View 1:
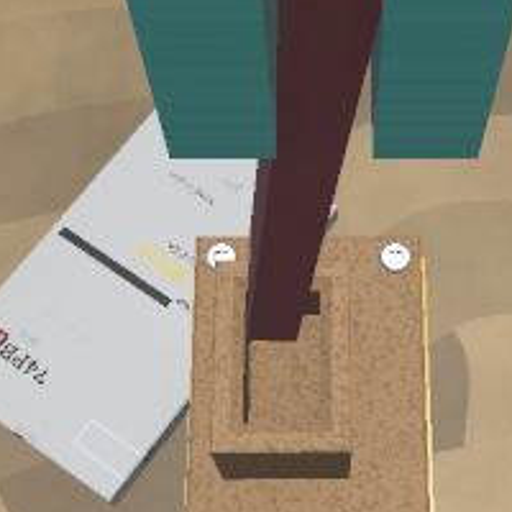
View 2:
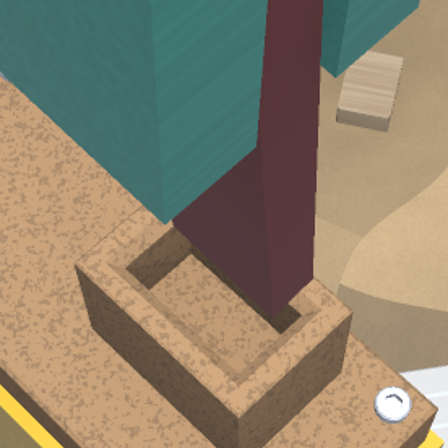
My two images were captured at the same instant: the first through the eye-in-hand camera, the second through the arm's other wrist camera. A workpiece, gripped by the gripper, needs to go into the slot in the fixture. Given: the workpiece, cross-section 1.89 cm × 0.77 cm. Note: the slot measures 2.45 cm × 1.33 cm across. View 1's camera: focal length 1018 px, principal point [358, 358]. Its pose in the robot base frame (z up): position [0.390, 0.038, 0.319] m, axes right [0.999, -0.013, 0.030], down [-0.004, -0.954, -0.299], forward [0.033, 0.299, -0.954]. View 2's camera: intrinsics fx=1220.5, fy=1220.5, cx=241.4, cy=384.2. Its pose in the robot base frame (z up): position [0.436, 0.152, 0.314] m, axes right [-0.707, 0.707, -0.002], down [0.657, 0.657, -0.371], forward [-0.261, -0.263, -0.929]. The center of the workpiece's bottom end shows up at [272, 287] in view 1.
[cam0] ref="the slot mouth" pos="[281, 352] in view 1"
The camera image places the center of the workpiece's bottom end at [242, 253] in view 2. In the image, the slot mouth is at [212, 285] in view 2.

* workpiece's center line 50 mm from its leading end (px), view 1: [304, 102]
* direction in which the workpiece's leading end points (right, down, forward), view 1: [-0.15, 0.36, 0.92]
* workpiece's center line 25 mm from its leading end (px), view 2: [233, 177]
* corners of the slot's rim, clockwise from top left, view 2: [123, 261], [187, 207], [302, 309], [238, 368]
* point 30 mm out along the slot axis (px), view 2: [206, 179]
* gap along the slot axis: 16.6 mm
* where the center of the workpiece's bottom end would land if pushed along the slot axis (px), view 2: [242, 306]
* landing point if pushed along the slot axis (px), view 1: [277, 321]

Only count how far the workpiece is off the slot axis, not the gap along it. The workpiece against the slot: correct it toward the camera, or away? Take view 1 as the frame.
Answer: toward the camera

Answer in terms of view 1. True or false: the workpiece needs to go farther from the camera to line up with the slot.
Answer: False

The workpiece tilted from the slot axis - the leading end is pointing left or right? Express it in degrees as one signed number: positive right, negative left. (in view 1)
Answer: -7

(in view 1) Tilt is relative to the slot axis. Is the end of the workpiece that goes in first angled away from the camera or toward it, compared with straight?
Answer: toward

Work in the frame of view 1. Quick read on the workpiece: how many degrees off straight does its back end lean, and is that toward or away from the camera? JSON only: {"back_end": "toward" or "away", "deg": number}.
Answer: {"back_end": "away", "deg": 3}

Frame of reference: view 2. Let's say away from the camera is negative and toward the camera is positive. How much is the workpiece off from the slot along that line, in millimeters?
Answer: +3.5 mm

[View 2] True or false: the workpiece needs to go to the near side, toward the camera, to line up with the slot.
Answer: False
